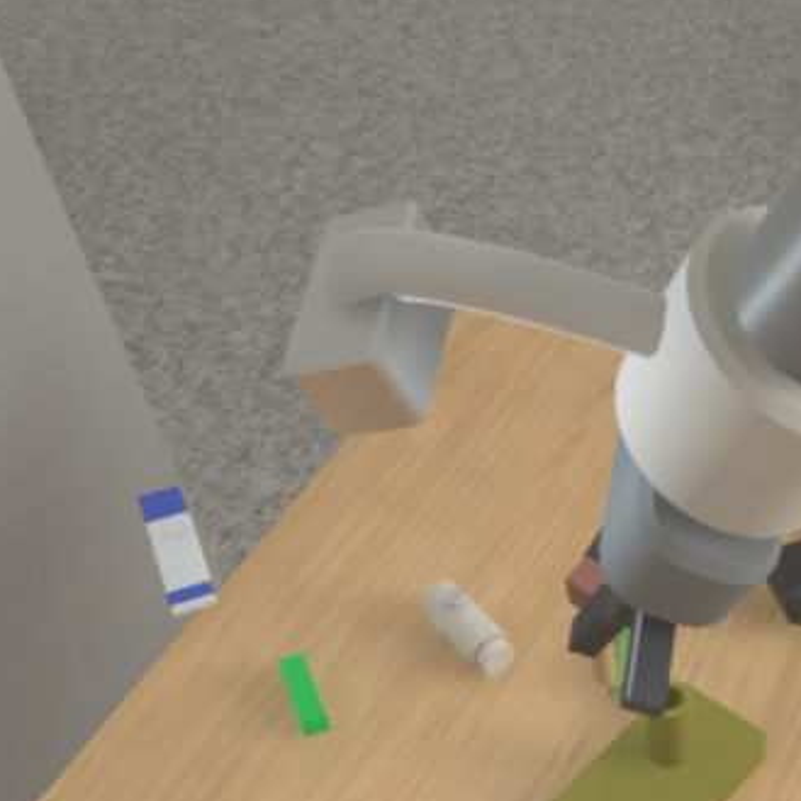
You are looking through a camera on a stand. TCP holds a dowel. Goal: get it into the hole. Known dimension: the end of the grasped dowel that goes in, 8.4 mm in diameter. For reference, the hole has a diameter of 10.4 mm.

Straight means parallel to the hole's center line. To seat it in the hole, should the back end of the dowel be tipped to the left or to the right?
right
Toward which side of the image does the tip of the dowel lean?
Right
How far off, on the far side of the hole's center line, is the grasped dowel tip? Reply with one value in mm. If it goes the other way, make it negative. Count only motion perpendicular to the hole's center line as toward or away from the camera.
3
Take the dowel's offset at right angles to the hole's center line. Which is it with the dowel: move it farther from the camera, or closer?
Move it closer to the camera, 3 mm.
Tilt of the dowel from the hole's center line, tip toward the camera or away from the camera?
away
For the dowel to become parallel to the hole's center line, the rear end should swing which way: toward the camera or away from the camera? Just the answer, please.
away
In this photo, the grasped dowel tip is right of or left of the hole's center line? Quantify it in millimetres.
left, 23 mm
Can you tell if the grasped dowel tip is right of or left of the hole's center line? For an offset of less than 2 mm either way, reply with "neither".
left
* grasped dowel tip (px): [604, 673]
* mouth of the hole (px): [669, 697]
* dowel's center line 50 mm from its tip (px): [593, 598]
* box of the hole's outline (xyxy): [654, 686, 683, 709]
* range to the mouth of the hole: 44.5 cm
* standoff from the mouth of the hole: 11 mm
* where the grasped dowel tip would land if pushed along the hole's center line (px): [605, 692]
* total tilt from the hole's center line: 10 degrees
